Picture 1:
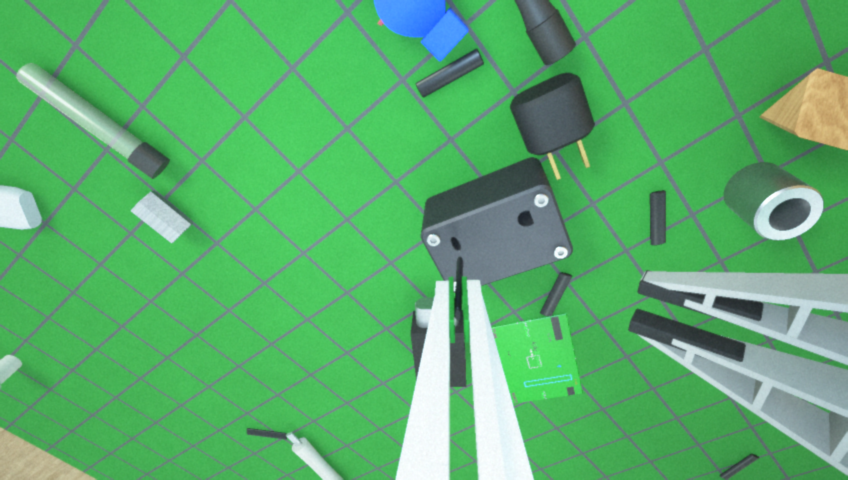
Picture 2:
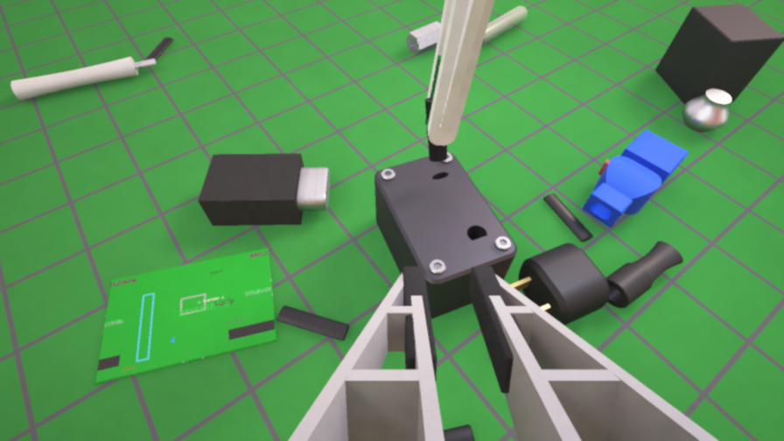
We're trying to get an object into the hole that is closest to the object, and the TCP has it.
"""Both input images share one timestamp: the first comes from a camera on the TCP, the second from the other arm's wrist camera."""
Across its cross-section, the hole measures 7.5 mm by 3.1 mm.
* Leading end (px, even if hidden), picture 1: (460, 262)
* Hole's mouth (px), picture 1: (455, 244)
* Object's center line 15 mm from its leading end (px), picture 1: (458, 287)
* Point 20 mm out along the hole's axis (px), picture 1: (455, 270)
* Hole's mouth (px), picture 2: (440, 175)
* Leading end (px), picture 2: (438, 160)
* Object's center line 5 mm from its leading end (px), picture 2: (437, 150)
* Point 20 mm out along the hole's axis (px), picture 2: (445, 139)
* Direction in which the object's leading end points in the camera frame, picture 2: [0.13, 0.61, 0.78]
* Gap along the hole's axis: 10.9 mm
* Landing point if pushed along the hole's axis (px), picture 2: (435, 178)
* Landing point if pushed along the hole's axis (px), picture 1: (459, 248)
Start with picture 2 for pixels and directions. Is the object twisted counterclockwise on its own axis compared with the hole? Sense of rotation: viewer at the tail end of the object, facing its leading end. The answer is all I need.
No
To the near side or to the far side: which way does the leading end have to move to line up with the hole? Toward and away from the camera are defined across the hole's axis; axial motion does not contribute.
Far side
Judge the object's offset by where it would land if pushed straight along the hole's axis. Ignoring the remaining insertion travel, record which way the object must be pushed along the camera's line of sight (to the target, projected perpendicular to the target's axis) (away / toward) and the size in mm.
Away, 2.1 mm
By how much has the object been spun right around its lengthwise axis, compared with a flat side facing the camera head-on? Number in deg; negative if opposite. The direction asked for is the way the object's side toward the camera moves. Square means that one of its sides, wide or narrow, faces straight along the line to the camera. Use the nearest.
2
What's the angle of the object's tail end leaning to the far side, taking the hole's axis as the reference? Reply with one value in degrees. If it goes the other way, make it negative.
1
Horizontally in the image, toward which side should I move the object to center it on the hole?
The right.
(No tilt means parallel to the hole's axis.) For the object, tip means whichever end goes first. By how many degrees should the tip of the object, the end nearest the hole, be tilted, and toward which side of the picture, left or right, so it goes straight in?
8° to the left
